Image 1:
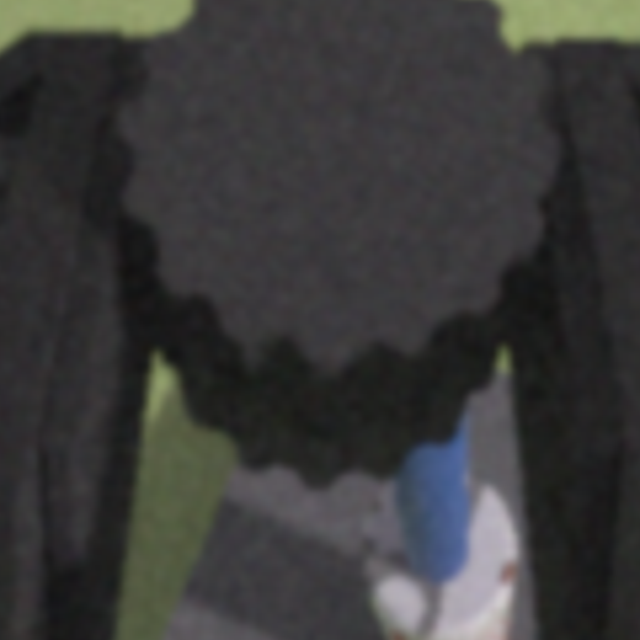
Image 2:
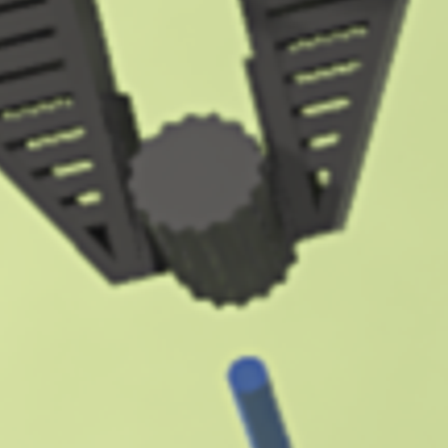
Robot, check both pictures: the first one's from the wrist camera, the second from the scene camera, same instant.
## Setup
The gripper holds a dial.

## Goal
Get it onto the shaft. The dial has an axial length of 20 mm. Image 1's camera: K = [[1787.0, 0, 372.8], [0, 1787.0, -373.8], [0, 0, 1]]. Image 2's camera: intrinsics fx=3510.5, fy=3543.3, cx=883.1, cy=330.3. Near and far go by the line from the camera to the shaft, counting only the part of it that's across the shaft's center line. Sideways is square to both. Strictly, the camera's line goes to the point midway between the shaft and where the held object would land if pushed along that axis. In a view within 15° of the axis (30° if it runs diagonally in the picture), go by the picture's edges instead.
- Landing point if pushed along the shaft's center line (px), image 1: (362,417)
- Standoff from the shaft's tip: 26.7 mm
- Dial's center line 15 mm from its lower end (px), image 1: (336,180)
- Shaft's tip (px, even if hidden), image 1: (418,396)
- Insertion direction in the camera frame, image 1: [0.05, 0.57, 0.82]

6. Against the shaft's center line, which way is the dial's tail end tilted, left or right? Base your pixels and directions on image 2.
Left

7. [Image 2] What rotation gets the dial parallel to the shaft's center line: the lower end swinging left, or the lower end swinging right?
Left
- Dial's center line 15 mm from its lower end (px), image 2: (205,190)

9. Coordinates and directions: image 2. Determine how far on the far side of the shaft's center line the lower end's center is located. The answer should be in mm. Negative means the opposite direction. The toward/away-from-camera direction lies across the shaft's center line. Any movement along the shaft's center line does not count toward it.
0.7

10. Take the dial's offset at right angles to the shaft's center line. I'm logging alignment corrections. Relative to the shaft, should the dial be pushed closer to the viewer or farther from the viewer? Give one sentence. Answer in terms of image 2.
It should be pushed closer to the viewer.
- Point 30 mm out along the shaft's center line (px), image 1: (400,252)

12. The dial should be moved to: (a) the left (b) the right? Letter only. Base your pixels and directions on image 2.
a

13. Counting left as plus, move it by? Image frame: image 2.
3.4 mm
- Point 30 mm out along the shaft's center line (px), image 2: (206,249)
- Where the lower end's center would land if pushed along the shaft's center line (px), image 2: (271,361)
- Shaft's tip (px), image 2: (247,373)
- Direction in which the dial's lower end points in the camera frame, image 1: [-0.03, 0.61, 0.79]
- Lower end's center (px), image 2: (236,250)

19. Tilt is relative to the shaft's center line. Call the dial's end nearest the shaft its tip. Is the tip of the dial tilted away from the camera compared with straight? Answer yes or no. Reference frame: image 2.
yes

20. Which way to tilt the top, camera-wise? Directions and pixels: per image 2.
Away from the camera.
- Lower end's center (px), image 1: (330,297)

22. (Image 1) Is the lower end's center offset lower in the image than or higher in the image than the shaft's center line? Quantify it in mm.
Lower, 1.1 mm

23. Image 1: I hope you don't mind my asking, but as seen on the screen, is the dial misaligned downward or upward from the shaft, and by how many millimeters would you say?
Downward, 1.1 mm
